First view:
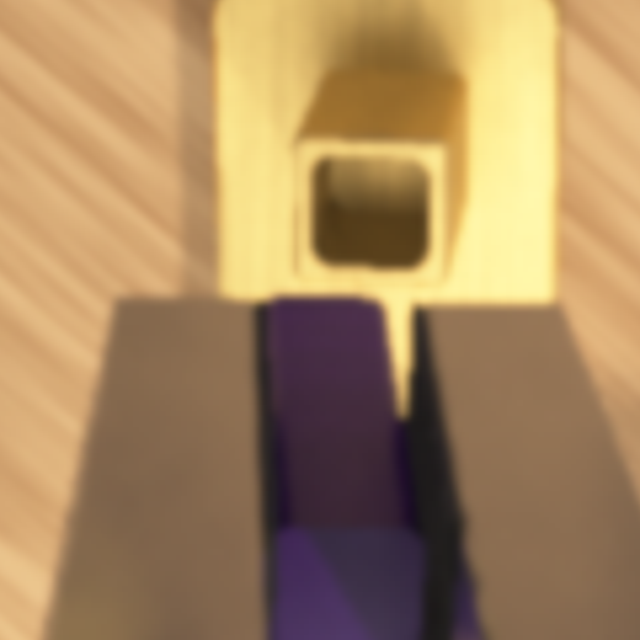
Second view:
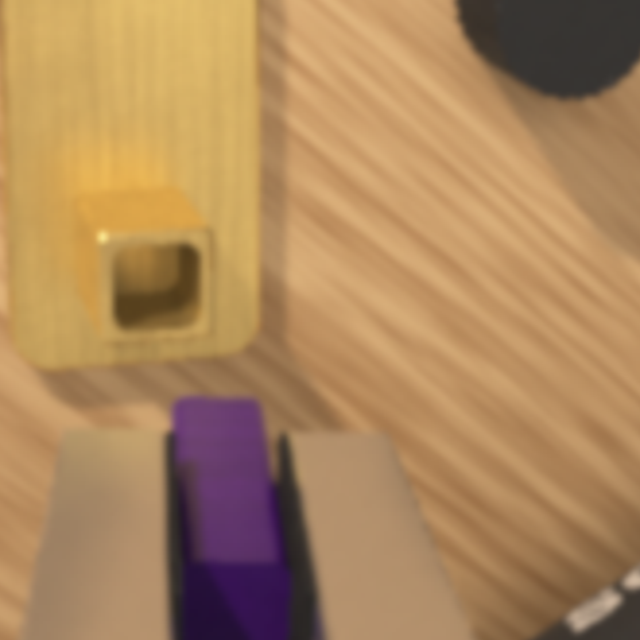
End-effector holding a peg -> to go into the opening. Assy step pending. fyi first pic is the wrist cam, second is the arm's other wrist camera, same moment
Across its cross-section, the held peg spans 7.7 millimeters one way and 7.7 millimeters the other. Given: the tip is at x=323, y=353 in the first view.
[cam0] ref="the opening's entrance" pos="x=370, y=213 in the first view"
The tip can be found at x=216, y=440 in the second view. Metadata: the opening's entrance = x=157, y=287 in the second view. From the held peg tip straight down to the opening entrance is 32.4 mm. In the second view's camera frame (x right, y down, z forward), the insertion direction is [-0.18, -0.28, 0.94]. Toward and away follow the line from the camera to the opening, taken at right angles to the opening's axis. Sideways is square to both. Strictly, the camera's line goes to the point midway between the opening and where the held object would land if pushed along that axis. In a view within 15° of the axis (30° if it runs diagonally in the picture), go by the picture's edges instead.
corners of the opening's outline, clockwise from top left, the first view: x=308, y=152, x=431, y=157, x=431, y=273, x=309, y=268
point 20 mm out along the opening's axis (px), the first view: x=332, y=319
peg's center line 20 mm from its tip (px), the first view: x=336, y=497
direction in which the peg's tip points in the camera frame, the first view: [-0.01, -0.28, 0.96]
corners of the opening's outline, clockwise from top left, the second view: x=111, y=247, x=201, y=241, x=202, y=327, x=113, y=334
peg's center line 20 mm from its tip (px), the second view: x=226, y=542
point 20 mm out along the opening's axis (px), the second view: x=198, y=356
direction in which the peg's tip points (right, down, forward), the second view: [-0.01, -0.28, 0.96]
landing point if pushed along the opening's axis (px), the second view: x=146, y=317
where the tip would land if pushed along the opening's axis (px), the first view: x=385, y=175
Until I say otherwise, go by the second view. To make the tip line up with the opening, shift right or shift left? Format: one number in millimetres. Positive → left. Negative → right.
-2
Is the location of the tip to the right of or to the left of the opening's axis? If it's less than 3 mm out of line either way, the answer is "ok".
ok
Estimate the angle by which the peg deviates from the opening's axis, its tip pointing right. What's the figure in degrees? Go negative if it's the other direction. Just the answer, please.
+8.8
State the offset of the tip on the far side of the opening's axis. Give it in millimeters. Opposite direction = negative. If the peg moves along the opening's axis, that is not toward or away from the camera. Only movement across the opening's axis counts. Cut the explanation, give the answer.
+2
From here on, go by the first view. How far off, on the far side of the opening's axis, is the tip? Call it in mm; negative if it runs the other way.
-3
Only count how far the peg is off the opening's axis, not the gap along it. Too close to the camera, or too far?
Too close.
